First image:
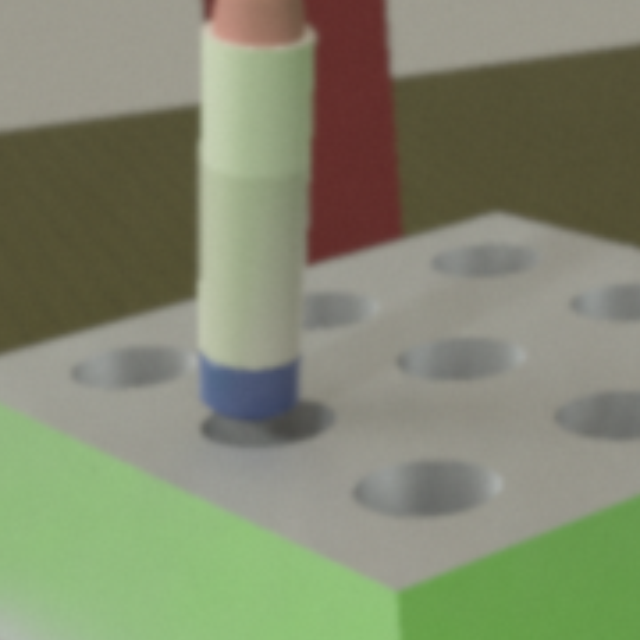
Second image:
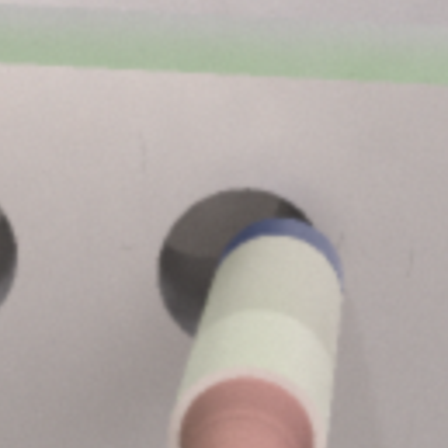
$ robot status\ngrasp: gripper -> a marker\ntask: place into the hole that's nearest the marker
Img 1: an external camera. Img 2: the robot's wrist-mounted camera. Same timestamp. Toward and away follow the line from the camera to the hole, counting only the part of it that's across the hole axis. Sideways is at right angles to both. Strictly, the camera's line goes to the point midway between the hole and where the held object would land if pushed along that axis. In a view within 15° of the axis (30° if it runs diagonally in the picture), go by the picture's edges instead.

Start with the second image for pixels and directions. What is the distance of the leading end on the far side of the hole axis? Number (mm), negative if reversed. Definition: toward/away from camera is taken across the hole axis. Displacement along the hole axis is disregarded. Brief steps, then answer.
The second image: leading end at (280, 277), hole at (241, 270)
The first image: leading end at (249, 400), hole at (268, 422)
Let g be the gap along the axis, d the offset away from the second image's camera, and s the offset to the right in the second image
s ≈ 3.9 mm
In the second image it looks 2.3 mm out along the axis: 0.29 g + 0.96 d - 0.03 s = 2.3
In the first image it looks 3.3 mm out along the axis: 0.94 g + 0.3 d + 0.18 s = 3.3
Solving: g = 2.2 mm, d = 1.9 mm
=> 1.9
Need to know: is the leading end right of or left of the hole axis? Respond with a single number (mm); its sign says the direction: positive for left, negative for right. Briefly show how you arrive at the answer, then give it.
Leading end at (280, 277), hole at (241, 270)
Gap along the axis ≈ 2.3 mm
Pushed straight in, it lands at (278, 271)
Its miss has a component of 33.7 px right
Scale that way ≈ 8.75 px/mm
Offset = 33.7 / 8.75 = 3.9 mm
=> -3.9
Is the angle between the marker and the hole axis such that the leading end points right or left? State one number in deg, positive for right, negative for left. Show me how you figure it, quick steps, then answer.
Leading end at (280, 277)
50 mm back along its center line: (249, 426)
If it were straight, that would be at (344, 423)
The difference has a component of 89.0 px left
At about 10.85 px/mm, that's 89.0 / 10.85 = 8.2 mm
Its rear end leans asin(8.2 / 50) = 9° that way, so its leading end points right
=> 9
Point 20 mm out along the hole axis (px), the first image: (255, 286)
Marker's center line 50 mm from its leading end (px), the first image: (258, 60)
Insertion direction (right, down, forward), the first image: [0.06, 0.91, 0.40]
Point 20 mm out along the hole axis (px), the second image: (260, 321)
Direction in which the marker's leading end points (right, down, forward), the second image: [0.15, -0.37, 0.92]
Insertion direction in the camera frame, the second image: [-0.02, -0.36, 0.93]
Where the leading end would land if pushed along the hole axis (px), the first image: (250, 415)
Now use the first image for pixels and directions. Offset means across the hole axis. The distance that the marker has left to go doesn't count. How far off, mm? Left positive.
2.4 mm
